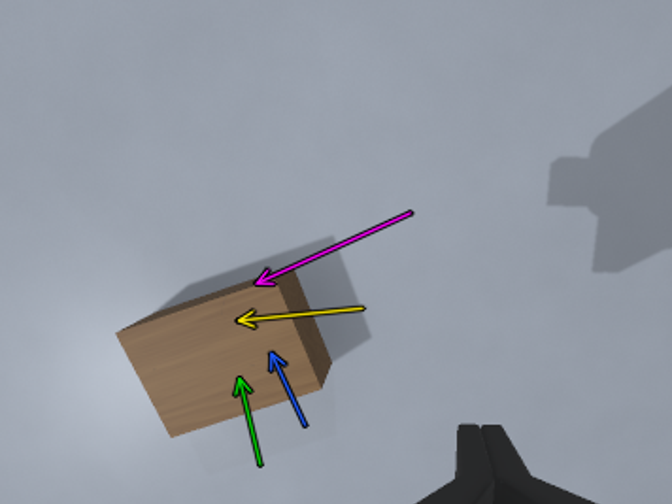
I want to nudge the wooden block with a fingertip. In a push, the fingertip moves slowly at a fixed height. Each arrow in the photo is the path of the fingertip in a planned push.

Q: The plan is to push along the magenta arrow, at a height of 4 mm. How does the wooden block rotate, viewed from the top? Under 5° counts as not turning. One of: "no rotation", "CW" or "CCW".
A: CCW

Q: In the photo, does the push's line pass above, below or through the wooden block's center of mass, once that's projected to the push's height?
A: Above it

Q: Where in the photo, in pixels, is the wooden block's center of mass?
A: (233, 349)

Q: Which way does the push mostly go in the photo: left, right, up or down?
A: left

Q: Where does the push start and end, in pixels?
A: From (410, 213) to (257, 283)
